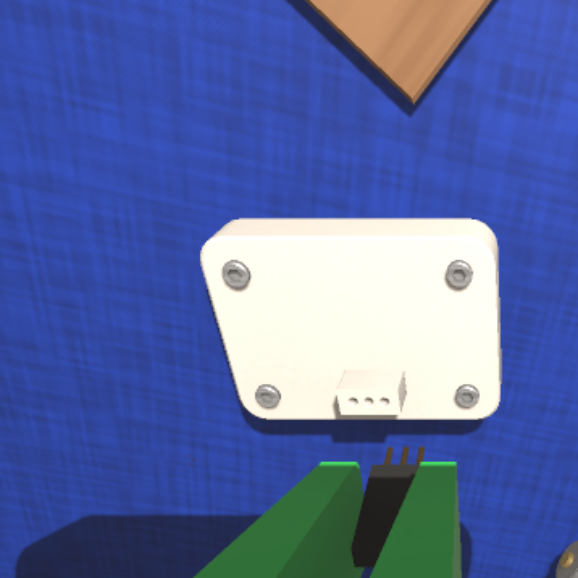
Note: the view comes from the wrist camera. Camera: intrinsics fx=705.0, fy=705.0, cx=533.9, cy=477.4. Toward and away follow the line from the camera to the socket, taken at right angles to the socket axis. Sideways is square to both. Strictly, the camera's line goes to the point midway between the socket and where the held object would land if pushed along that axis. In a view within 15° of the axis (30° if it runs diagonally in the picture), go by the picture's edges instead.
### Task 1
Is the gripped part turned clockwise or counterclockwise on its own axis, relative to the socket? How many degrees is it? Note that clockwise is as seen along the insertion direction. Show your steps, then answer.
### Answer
Across its tip, its midline runs from [387, 449] to [424, 448]
Matched to the socket, that would run from [387, 449] to [424, 448]
So it's rolled about 0°
So: 0°
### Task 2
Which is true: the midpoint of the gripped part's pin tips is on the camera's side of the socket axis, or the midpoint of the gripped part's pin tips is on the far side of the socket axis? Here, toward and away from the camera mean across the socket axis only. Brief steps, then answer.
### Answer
Tip at [406, 448], socket at [368, 402]
Gap along the axis ≈ 4.8 mm
Pushed straight in, it lands at [410, 432]
Its miss has a component of 16.7 px away from the camera
Scale that way ≈ 5.02 px/mm
Offset = 16.7 / 5.02 = 3.3 mm
So: far side
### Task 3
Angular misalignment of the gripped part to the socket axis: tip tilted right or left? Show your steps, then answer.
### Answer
Tip at [406, 448]
10 mm back along its center line: [398, 486]
If it were straight, that would be at [396, 486]
The difference has a component of 2.4 px right
At about 6.71 px/mm, that's 2.4 / 6.71 = 0.4 mm
Its rear end leans asin(0.4 / 10) = 2° that way, so its tip points left
So: left
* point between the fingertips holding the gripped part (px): [395, 506]
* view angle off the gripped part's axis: 35°
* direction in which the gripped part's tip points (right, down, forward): [-0.04, -0.60, 0.80]
